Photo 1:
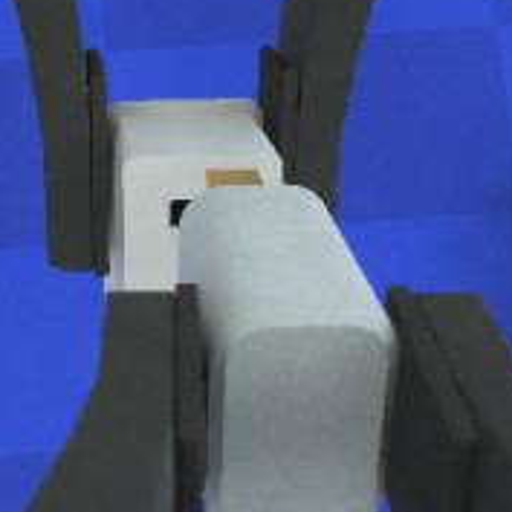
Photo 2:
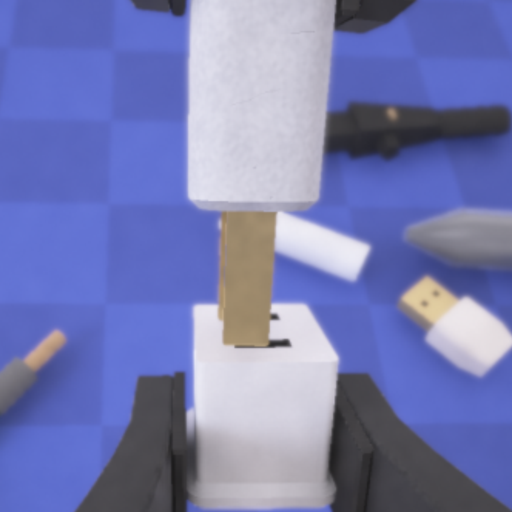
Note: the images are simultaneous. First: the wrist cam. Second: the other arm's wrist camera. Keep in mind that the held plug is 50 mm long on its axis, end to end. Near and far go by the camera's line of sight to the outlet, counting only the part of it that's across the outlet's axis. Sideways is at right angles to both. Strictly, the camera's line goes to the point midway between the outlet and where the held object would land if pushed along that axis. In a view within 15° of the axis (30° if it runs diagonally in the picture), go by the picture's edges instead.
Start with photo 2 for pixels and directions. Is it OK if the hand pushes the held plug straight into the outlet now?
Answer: No. Tilt the held plug's tail end 3 degrees toward the viewer, pivoting on its tip. Shift the held plug 2 mm to the right and 6 mm away from the viewer. Then slide it straight in.
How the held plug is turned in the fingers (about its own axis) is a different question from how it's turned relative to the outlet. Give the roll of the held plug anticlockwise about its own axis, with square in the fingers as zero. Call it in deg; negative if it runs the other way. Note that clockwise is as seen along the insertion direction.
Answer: 0
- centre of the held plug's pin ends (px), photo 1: (228, 222)
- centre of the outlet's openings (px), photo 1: (201, 260)
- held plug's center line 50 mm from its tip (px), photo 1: (302, 436)
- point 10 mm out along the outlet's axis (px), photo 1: (212, 290)
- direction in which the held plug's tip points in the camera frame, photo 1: [-0.07, -0.44, 0.89]
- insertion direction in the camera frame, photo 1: [-0.10, -0.40, 0.91]
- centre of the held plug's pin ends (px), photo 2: (241, 332)
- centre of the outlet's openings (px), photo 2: (257, 329)
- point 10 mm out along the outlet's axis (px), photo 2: (260, 265)
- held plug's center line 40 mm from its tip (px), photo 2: (256, 20)
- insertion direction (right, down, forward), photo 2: [0.01, 0.91, 0.41]
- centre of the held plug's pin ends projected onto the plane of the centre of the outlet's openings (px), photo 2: (240, 341)
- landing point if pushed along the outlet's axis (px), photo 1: (226, 218)
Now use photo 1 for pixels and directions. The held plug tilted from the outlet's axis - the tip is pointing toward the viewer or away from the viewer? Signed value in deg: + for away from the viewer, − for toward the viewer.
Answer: -2
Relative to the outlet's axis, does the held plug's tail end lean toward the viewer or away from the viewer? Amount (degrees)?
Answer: away, 2 degrees
